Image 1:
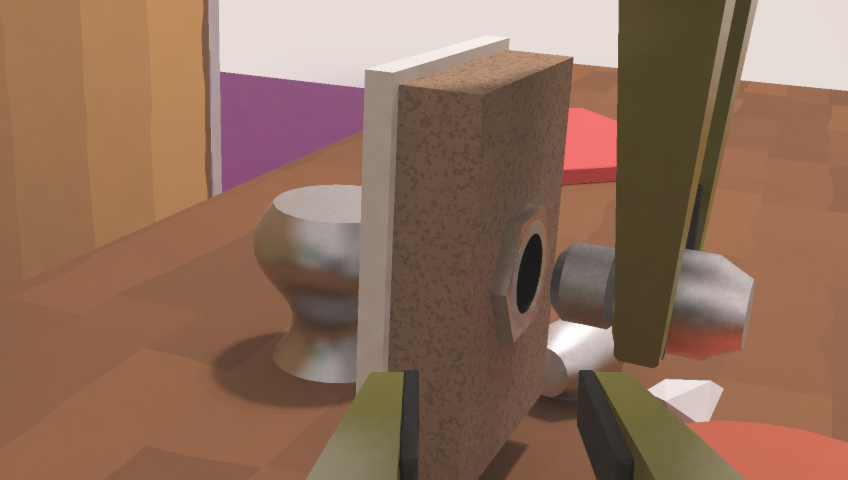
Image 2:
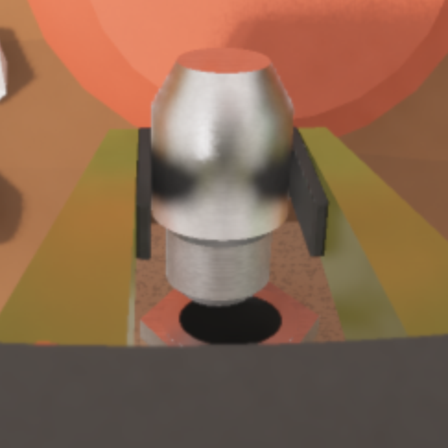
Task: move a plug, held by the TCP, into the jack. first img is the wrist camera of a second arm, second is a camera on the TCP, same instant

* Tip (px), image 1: (558, 279)
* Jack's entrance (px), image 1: (529, 273)
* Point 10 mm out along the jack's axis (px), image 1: (576, 282)
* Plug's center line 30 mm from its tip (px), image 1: (706, 306)
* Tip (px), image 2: (217, 287)
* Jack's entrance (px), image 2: (230, 318)
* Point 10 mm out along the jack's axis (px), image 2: (232, 265)
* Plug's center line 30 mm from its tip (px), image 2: (222, 111)
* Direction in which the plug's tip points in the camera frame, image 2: [0.00, 0.97, 0.23]
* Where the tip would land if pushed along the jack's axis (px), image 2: (216, 316)
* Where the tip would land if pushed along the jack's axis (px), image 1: (532, 274)
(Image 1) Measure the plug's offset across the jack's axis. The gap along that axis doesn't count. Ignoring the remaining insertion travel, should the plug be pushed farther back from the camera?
No.
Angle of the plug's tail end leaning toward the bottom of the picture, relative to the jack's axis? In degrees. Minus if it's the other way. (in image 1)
0
